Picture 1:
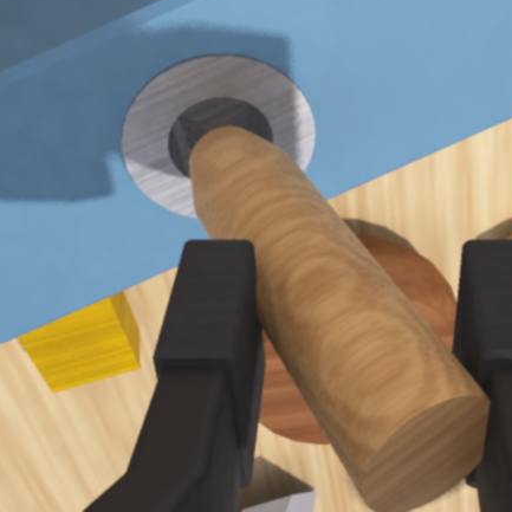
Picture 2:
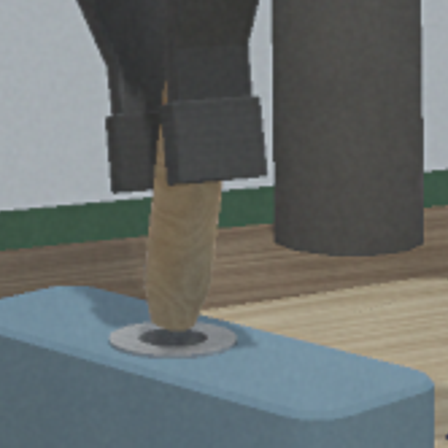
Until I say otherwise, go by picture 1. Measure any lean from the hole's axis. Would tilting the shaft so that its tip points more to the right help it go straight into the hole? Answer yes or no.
yes
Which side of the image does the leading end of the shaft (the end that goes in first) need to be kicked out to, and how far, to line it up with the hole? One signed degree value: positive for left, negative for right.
-14°
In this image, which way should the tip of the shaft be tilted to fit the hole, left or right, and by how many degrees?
Right, 14 degrees
